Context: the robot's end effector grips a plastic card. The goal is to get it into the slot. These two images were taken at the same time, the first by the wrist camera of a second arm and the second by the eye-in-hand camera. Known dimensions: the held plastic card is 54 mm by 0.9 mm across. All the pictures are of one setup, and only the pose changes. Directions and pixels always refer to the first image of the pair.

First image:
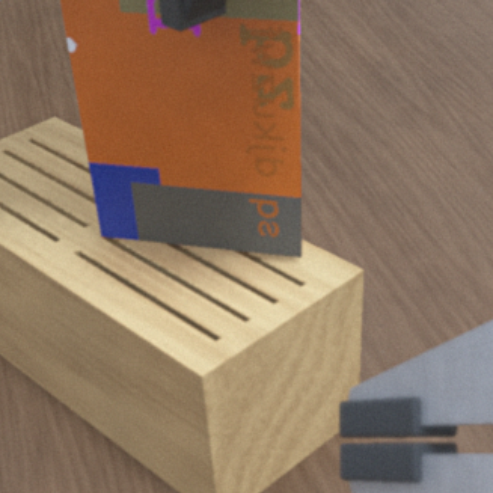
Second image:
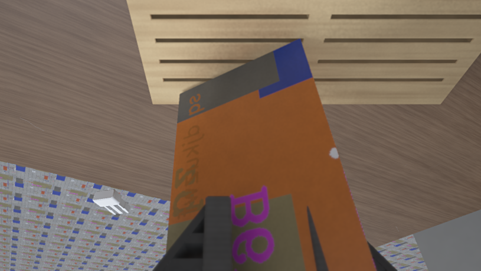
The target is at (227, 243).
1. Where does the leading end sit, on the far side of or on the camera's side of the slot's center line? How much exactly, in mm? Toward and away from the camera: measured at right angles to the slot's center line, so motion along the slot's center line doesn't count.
camera's side, 3 mm

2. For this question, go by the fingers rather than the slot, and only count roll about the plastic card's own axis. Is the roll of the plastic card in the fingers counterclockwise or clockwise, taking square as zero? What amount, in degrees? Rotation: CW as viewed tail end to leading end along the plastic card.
counterclockwise, 30°

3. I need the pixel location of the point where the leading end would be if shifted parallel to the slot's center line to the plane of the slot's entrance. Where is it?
(200, 252)

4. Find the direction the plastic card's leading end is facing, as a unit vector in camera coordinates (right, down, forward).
[0.03, 0.75, 0.66]

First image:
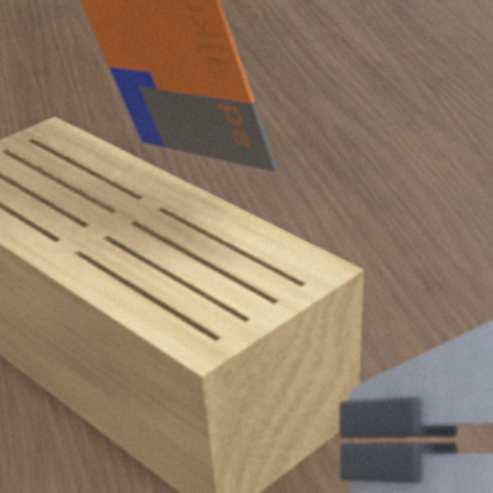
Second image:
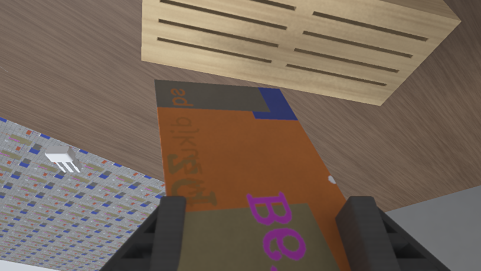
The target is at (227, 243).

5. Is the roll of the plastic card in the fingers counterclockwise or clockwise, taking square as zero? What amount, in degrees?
clockwise, 15°

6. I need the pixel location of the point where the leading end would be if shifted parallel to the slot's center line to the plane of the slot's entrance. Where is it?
(213, 244)

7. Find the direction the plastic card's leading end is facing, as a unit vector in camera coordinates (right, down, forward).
[0.31, 0.71, 0.64]

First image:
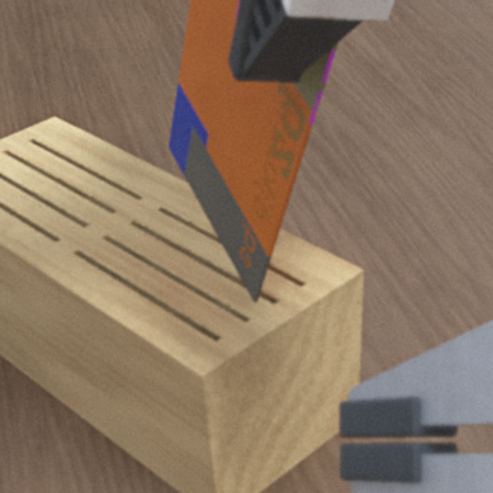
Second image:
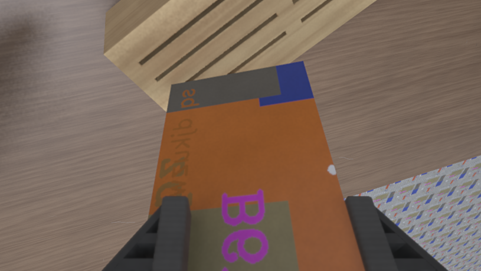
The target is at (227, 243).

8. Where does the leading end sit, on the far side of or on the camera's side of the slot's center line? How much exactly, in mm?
camera's side, 3 mm

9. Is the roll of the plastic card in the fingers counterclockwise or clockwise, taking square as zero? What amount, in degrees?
counterclockwise, 13°

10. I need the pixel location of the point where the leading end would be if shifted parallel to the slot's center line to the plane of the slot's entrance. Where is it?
(213, 251)

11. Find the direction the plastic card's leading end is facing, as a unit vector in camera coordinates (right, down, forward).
[-0.21, 0.51, 0.83]

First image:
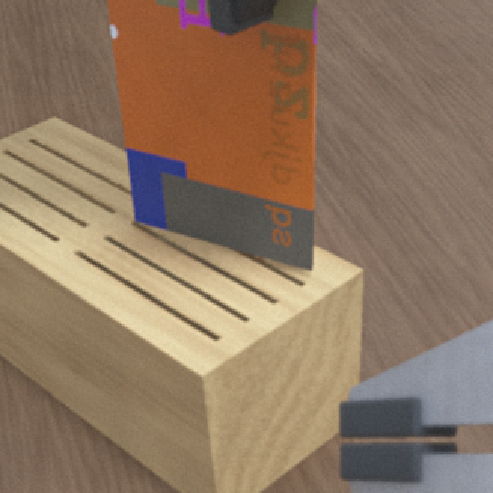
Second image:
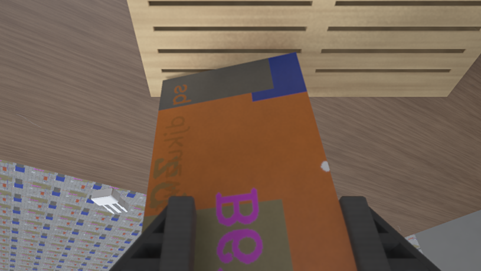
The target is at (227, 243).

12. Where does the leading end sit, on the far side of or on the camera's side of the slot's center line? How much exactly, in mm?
camera's side, 3 mm

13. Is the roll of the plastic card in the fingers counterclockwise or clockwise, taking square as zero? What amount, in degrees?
counterclockwise, 14°

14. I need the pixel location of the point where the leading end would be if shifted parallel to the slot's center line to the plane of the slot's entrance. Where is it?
(220, 250)

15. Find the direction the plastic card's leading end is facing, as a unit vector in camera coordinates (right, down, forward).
[0.02, 0.76, 0.65]
